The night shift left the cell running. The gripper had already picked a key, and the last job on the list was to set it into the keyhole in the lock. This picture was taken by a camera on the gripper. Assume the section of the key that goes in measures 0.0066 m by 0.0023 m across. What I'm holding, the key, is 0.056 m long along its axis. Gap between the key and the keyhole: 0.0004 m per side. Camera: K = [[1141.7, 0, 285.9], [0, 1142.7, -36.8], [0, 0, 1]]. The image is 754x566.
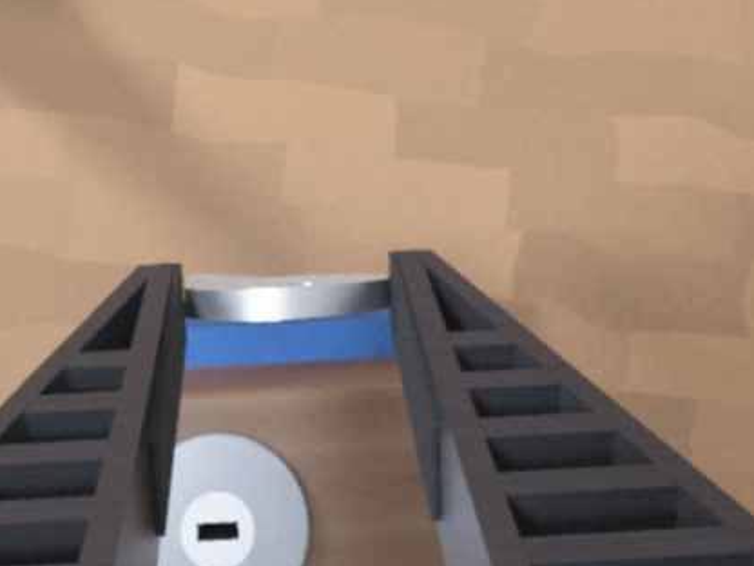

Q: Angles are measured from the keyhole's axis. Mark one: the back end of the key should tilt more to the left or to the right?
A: left
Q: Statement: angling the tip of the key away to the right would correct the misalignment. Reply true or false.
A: true
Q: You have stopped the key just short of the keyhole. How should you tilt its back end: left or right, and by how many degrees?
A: Left, 17°
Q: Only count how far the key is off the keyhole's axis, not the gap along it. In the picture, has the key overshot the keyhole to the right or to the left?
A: It has overshot to the left.
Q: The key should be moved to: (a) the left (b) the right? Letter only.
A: b
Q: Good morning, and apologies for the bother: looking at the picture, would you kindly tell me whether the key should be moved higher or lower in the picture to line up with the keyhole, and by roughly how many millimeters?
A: Lower, by 43 mm
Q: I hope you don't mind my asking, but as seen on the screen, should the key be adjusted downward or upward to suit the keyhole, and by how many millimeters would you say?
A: Downward, 43 mm
